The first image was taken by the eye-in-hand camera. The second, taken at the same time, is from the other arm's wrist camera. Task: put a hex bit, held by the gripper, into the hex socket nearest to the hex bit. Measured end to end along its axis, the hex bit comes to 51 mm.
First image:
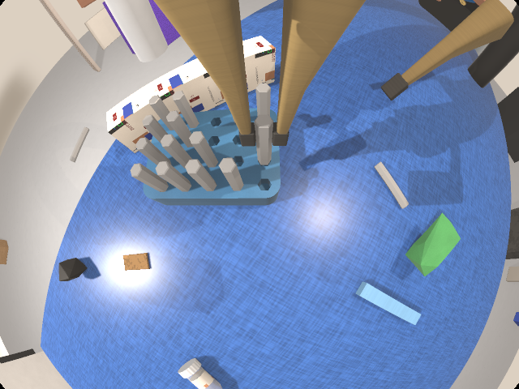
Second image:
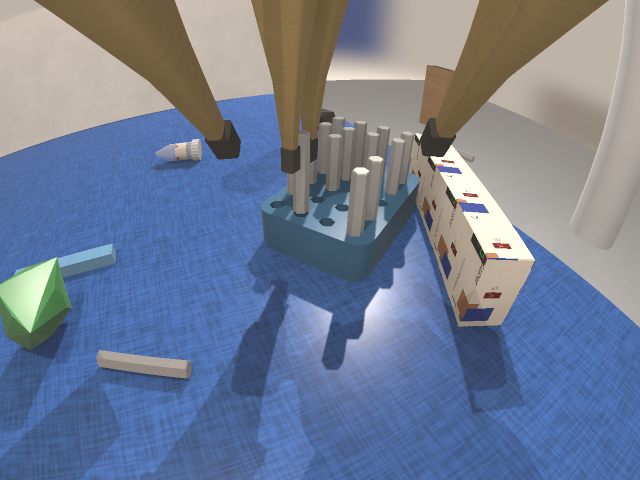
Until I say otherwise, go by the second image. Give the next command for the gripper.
It's lined up and straight, so push it straight in.
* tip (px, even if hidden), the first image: (264, 159)
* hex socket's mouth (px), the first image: (264, 160)
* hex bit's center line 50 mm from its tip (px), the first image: (263, 121)
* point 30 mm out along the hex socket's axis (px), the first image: (264, 141)
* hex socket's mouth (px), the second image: (301, 212)
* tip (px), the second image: (300, 210)
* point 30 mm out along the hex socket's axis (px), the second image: (301, 168)
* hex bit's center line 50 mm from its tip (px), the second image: (301, 133)
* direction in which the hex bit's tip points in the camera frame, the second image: [-0.03, 0.81, 0.59]
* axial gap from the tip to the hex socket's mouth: 2 mm
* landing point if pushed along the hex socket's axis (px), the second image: (300, 212)
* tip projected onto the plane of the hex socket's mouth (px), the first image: (264, 160)
